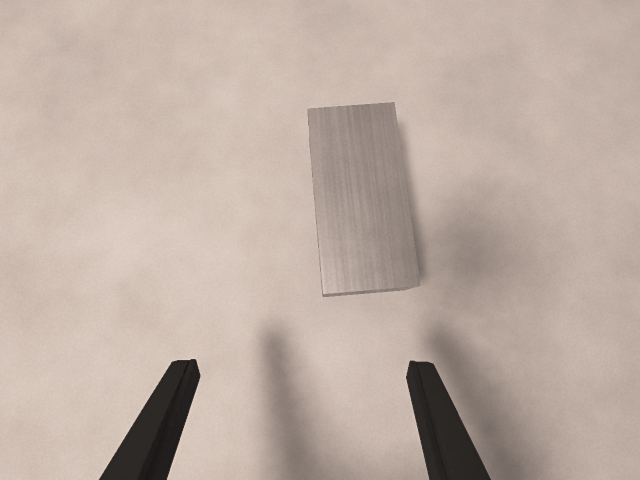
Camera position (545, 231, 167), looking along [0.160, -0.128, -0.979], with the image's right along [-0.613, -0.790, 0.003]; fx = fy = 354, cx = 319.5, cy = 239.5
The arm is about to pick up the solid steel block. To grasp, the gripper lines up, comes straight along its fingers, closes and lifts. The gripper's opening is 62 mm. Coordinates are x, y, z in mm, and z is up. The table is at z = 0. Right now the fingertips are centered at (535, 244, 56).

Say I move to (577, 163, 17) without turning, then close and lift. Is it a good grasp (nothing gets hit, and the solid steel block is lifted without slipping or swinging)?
No
